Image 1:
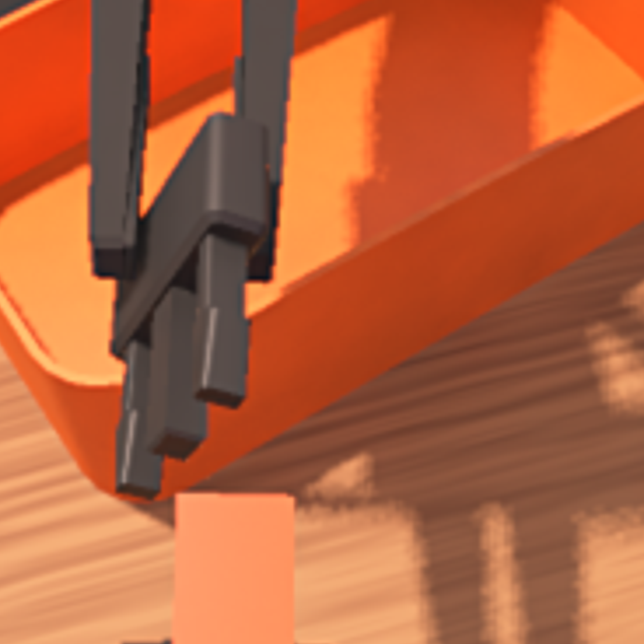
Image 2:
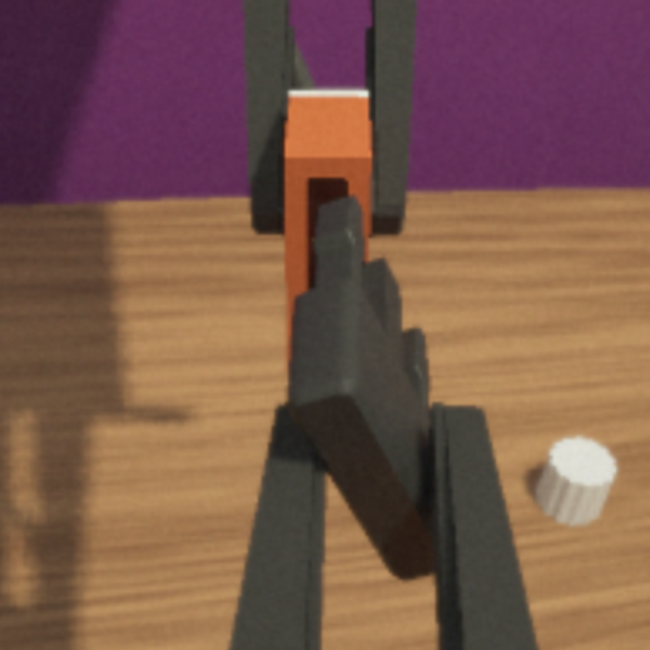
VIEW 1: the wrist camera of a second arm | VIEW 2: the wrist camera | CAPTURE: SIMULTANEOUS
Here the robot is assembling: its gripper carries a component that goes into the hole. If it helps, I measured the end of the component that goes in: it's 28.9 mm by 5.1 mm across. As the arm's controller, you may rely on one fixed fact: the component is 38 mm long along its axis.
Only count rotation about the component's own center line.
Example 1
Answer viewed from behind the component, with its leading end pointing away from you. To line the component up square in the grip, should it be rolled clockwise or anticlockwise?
Clockwise
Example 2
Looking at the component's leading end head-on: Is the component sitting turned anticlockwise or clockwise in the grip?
Clockwise
